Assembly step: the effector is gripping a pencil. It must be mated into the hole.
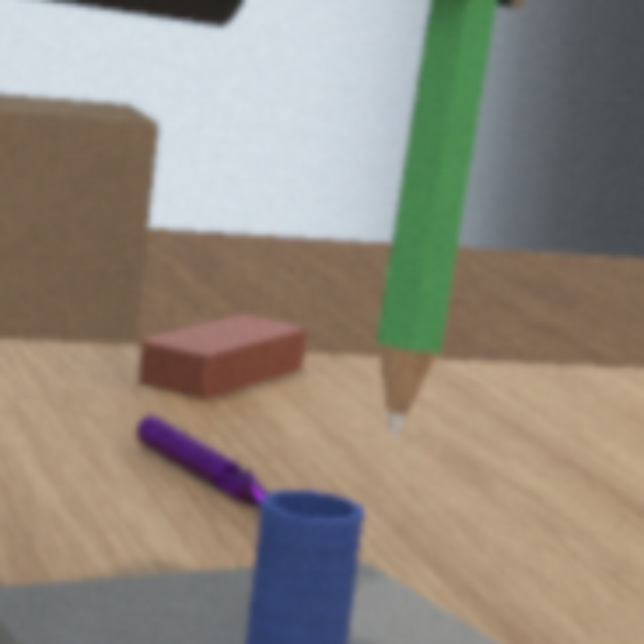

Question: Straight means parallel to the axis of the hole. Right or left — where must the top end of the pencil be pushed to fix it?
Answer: It must be pushed to the left.
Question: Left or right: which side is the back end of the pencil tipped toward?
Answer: Right
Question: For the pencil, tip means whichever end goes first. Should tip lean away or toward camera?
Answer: away
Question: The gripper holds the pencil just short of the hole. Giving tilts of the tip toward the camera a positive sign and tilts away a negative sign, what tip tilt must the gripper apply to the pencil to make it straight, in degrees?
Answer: -4°
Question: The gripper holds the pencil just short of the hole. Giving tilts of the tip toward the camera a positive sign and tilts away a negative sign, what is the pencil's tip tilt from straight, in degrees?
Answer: +4°
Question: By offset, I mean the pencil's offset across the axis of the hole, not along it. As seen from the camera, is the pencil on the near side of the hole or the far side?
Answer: near
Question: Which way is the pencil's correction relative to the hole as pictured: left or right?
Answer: Left
